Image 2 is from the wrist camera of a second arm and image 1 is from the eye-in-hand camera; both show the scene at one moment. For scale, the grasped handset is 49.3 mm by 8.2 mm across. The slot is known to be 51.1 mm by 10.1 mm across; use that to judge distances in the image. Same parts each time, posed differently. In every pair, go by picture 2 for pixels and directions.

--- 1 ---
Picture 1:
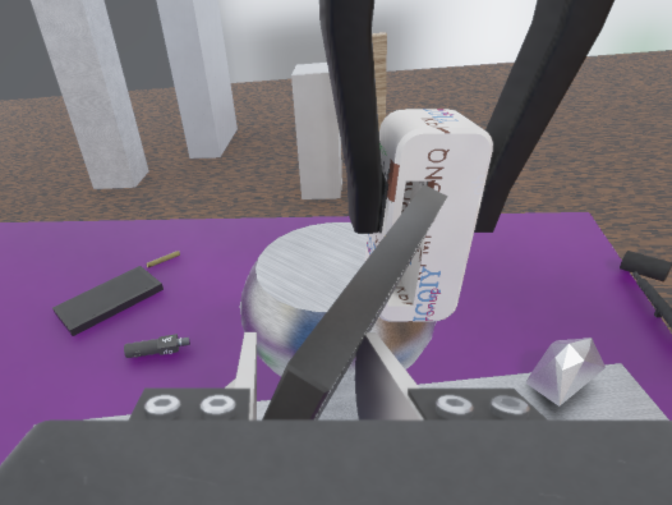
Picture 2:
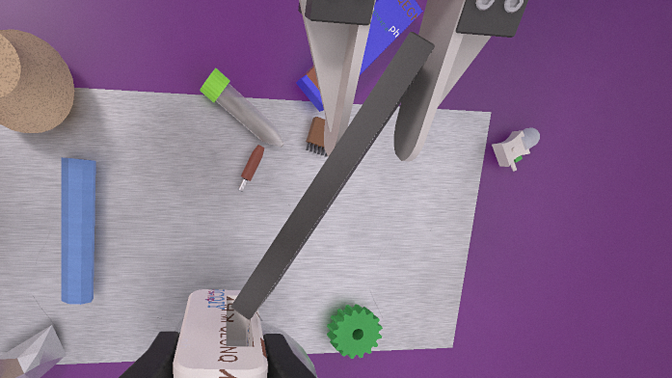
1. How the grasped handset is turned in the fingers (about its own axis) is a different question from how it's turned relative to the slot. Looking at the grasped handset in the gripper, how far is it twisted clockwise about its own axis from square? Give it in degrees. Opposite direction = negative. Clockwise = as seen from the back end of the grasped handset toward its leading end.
18

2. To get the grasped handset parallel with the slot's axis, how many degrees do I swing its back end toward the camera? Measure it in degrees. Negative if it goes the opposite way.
1

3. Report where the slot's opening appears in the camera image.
(238, 317)

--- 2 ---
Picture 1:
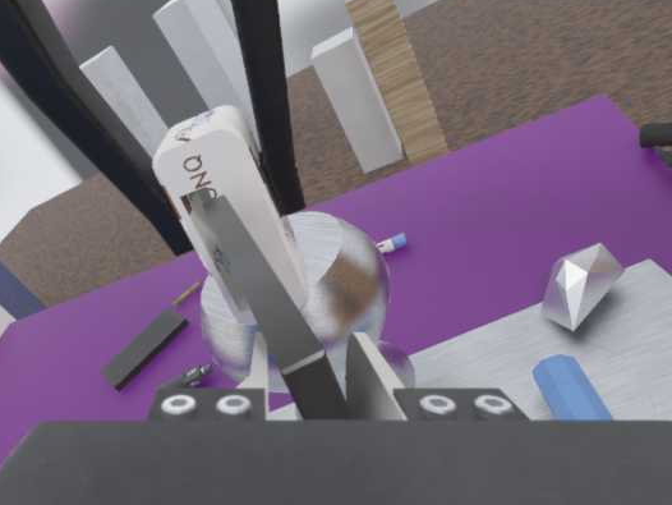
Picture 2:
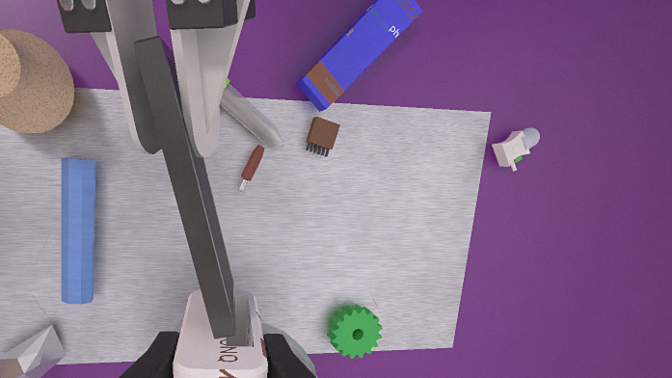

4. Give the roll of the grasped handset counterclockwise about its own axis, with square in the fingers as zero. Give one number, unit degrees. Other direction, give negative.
22

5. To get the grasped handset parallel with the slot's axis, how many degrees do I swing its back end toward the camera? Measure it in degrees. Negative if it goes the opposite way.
-1

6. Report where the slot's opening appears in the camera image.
(238, 317)

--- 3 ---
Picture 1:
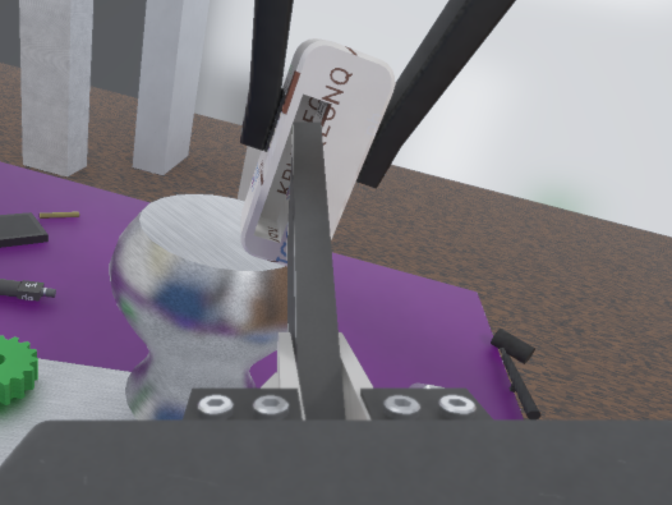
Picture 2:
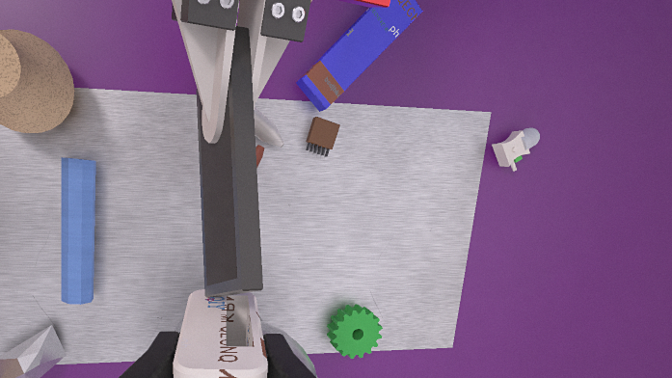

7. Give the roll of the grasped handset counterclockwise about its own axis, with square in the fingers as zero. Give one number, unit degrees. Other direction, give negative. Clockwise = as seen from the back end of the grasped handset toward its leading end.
0

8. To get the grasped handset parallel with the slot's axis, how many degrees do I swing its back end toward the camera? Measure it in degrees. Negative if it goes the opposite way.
23

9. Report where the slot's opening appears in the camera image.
(238, 317)

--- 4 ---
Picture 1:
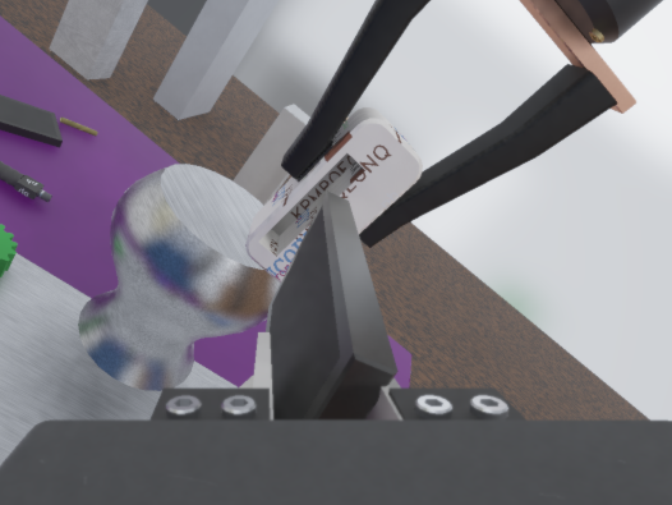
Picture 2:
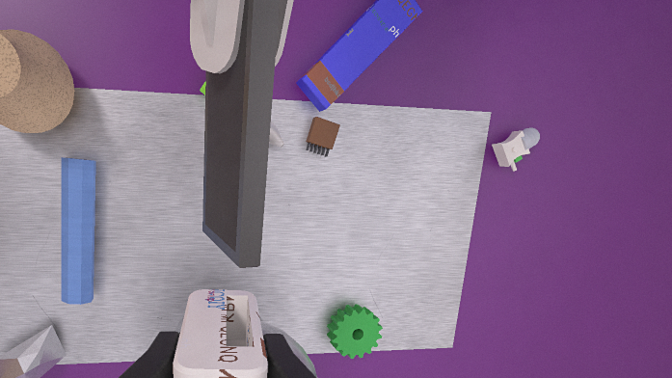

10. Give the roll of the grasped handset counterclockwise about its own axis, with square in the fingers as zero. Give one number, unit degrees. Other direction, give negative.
-24

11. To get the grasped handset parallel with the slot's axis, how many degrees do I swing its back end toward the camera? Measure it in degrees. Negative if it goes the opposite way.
-2

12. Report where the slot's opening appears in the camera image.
(238, 317)

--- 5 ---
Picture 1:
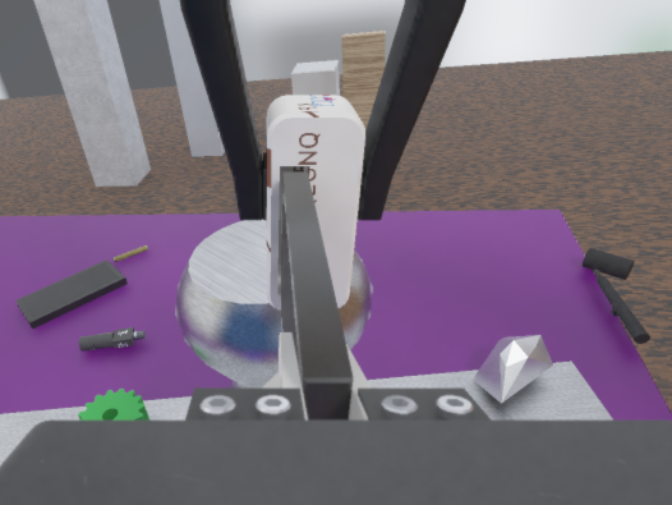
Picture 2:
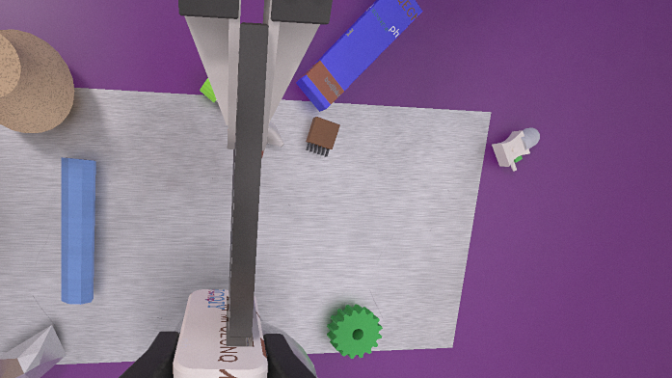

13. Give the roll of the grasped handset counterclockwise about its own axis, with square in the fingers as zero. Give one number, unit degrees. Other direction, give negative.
0

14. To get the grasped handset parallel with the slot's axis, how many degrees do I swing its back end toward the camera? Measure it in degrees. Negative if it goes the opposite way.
0

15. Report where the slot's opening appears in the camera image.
(238, 317)
